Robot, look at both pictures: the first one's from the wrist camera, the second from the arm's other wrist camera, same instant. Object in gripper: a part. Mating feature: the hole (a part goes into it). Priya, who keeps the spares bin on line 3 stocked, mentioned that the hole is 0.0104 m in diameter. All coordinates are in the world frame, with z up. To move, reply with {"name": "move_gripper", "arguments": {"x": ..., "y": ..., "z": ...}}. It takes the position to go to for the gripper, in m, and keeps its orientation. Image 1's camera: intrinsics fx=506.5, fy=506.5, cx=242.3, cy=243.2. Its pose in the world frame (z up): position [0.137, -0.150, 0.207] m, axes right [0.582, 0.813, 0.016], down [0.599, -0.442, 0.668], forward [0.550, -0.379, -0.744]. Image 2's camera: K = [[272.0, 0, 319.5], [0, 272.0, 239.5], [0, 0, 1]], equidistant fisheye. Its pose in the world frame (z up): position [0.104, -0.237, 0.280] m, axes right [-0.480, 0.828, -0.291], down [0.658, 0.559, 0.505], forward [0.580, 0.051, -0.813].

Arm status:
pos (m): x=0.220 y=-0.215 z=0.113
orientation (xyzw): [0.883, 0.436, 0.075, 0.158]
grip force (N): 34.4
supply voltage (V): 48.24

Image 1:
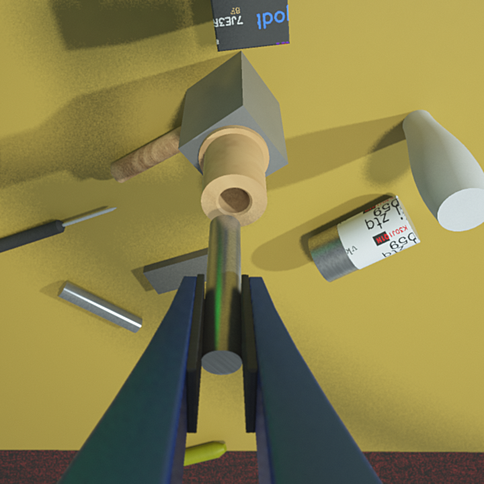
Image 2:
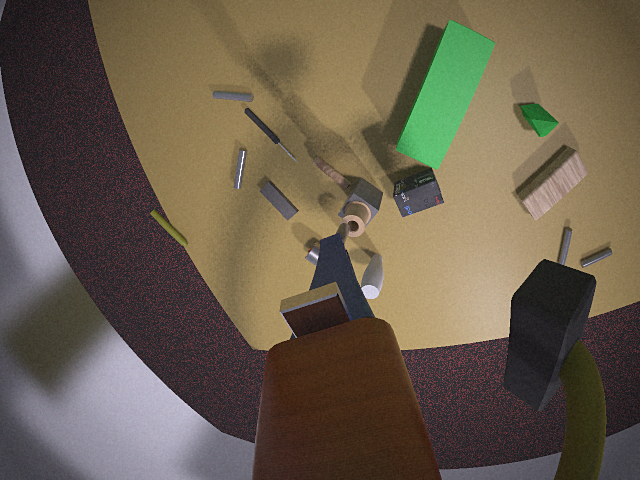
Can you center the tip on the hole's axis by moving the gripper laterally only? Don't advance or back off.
{"name": "move_gripper", "arguments": {"x": 0.218, "y": -0.210, "z": 0.113}}

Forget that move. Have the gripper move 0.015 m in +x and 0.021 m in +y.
{"name": "move_gripper", "arguments": {"x": 0.235, "y": -0.194, "z": 0.113}}

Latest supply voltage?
48.24 V
